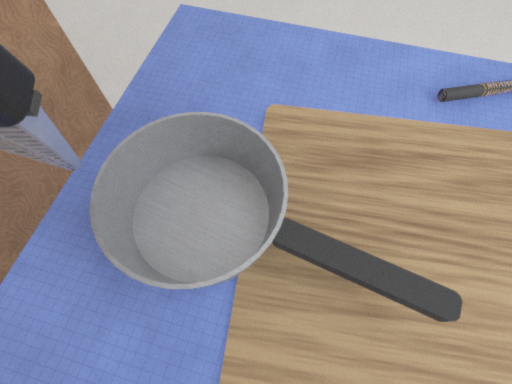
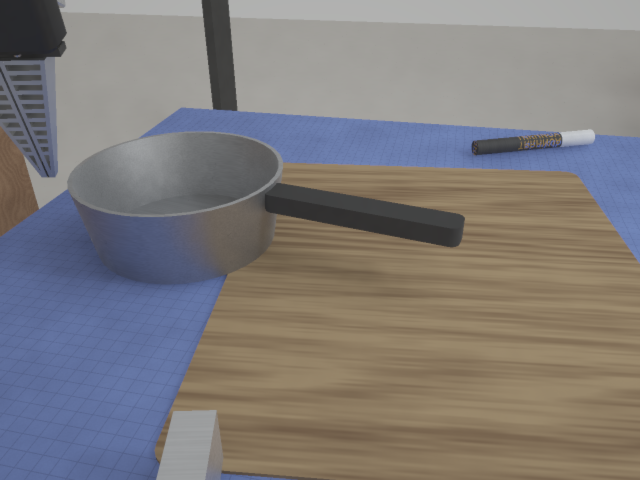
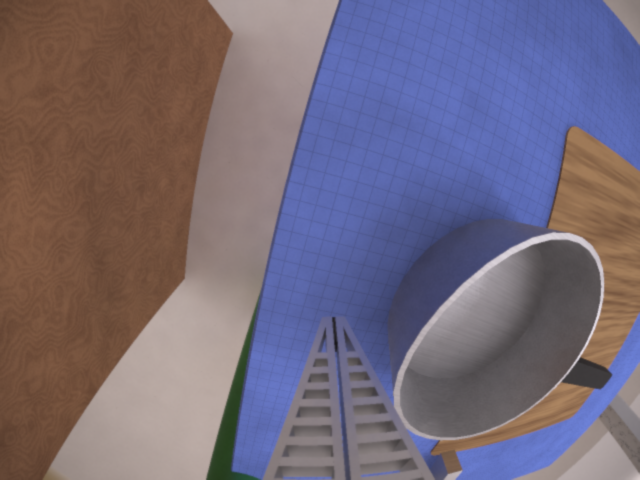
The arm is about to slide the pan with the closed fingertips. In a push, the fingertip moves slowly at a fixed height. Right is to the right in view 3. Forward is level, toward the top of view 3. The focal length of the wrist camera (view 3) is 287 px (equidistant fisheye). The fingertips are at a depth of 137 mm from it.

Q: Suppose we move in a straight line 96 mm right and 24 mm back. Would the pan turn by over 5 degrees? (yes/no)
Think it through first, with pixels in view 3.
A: The push goes from [333, 322] to [487, 341].
In view 3, it goes mostly right.
The center of mass is at [496, 328]. Projected to the push's height, it's at [512, 347].
The push's line passes through the center of mass.
Pushing right, through the center of mass, slides it with almost no turn.
Answer: no

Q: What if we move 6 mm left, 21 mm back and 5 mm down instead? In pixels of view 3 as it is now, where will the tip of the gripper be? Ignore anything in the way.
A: [320, 347]

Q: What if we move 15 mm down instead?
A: [331, 306]

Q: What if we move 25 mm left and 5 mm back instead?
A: [283, 330]

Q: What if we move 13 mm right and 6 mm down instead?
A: [357, 315]
